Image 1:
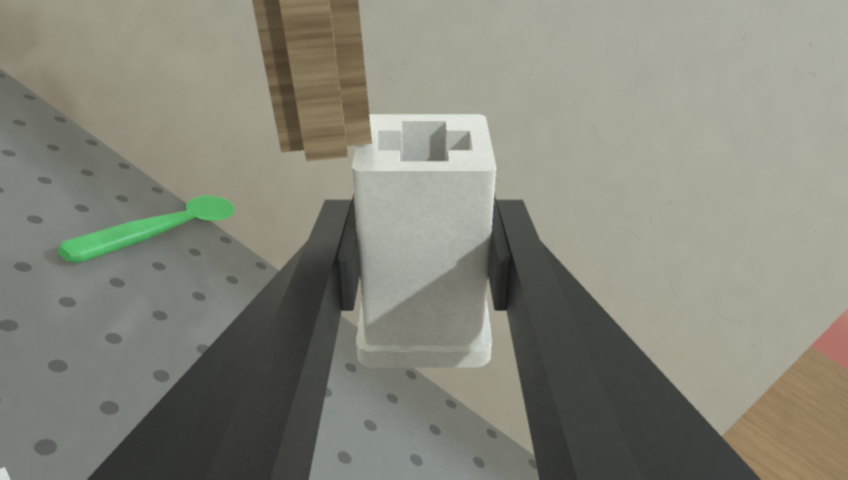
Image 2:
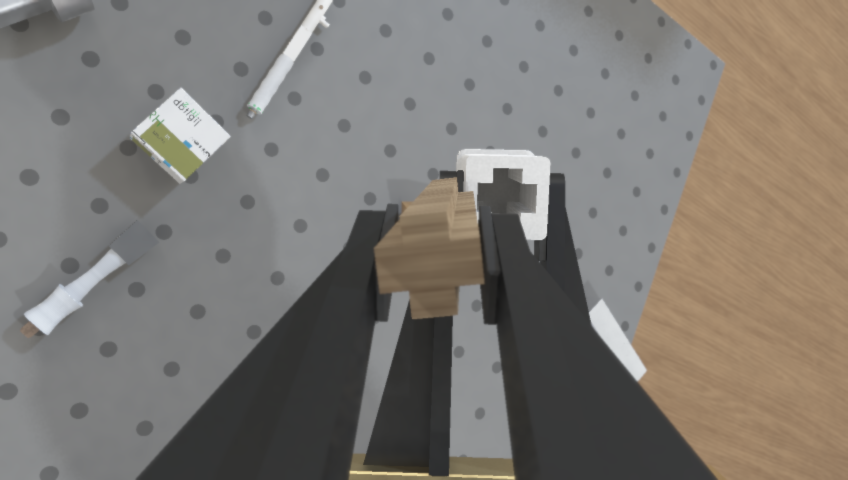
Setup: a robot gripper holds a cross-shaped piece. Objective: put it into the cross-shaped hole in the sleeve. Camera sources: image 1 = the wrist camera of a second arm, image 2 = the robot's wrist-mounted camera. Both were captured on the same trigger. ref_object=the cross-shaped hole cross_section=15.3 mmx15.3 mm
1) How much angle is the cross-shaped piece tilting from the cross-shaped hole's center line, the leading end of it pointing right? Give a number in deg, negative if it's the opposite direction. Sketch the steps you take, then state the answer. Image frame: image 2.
Leading end at [447, 205]
50 mm back along its center line: [438, 234]
If it were straight, that would be at [451, 232]
The difference has a component of 12.1 px left
At about 5.66 px/mm, that's 12.1 / 5.66 = 2.1 mm
Its back end leans asin(2.1 / 50) = 2° that way, so its leading end points right
=> 2
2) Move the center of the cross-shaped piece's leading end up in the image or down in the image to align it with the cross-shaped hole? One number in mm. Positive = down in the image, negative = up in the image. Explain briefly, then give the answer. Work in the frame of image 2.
Leading end at [447, 205], cross-shaped hole at [506, 198]
Gap along the axis ≈ 1.1 mm
Pushed straight in, it lands at [447, 205]
Its miss has a component of 7.4 px down in the image
Scale that way ≈ 3.87 px/mm
Offset = 7.4 / 3.87 = 1.9 mm
=> -1.9
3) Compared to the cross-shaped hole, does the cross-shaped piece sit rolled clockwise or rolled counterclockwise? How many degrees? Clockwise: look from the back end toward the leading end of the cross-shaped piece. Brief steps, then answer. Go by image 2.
Across its leading end, its midline runs from [420, 208] to [474, 202]
Matched to the cross-shaped hole, that would run from [420, 204] to [474, 206]
So it's rolled about 8° counterclockwise
=> Counterclockwise, 8°
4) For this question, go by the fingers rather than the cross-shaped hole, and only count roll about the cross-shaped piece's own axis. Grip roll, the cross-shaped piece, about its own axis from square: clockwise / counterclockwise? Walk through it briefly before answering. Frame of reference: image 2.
Across its leading end, its midline runs from [420, 208] to [474, 202]
Square in the fingers, that would run from [420, 204] to [474, 206]
So it's rolled about 8° counterclockwise
=> Counterclockwise
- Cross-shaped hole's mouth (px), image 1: [424, 140]
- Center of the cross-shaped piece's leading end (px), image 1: [326, 139]
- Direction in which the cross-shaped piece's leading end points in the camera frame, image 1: [0.04, 0.82, 0.56]
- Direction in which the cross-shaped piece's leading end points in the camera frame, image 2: [0.07, -0.16, 0.99]
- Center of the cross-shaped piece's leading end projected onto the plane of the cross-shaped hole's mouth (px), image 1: [327, 146]
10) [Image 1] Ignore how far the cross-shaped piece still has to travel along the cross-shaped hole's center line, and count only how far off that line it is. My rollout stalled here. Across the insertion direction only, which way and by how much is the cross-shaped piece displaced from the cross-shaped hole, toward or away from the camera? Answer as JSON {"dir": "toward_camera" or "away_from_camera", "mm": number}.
{"dir": "toward_camera", "mm": 0.9}
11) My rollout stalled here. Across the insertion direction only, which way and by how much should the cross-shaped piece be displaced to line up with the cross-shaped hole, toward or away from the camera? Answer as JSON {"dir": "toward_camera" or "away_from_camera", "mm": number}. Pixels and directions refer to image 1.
{"dir": "away_from_camera", "mm": 0.9}
